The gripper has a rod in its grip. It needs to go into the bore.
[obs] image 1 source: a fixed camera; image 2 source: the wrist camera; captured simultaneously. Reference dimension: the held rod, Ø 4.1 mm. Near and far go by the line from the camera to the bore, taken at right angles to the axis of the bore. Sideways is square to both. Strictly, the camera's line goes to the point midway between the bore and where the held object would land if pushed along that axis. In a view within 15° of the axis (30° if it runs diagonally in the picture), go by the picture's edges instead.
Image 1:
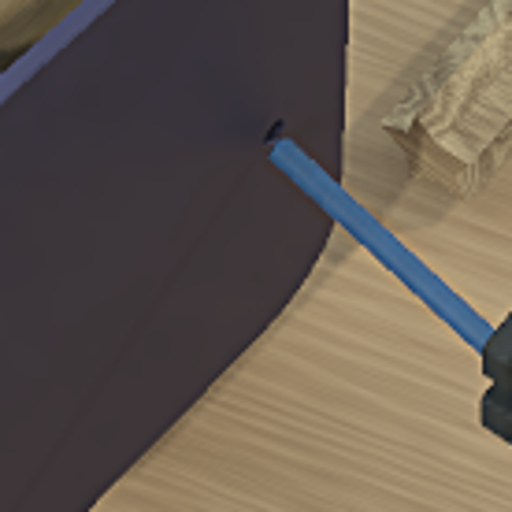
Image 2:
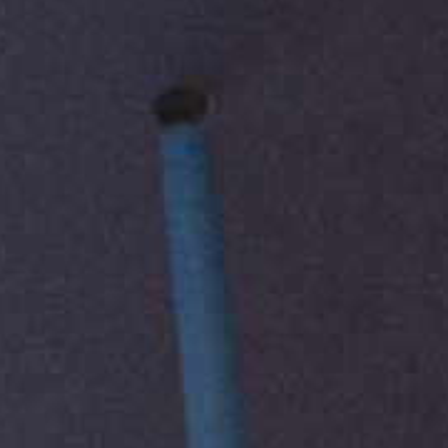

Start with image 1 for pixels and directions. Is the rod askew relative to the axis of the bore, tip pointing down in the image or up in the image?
Up
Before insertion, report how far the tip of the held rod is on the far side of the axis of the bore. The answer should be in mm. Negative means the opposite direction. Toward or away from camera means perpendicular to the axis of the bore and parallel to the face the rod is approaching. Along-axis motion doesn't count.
-0.5
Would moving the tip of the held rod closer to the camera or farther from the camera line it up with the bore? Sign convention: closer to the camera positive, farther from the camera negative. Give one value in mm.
-0.5
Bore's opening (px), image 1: (274,132)
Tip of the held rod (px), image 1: (276,146)
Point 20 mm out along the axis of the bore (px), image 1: (377,211)
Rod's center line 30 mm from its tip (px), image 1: (423,282)
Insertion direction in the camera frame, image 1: [-0.76, -0.51, 0.42]
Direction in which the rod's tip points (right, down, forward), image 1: [-0.71, -0.58, 0.39]
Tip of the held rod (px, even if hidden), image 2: (185,138)
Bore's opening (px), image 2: (183,110)
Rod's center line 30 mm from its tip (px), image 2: (217,425)
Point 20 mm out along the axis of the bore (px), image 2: (184,278)
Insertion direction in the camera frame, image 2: [-0.04, -0.76, 0.64]
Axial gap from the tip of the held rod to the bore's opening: 1.8 mm
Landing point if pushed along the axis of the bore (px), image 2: (185,124)
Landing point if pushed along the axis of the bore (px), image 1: (267,139)
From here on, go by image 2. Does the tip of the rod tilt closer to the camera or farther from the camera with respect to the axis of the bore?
Closer
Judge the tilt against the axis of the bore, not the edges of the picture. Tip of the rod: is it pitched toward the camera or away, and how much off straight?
Toward, 4°
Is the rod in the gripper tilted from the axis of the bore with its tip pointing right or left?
Left
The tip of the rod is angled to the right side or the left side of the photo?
It is angled to the left side.
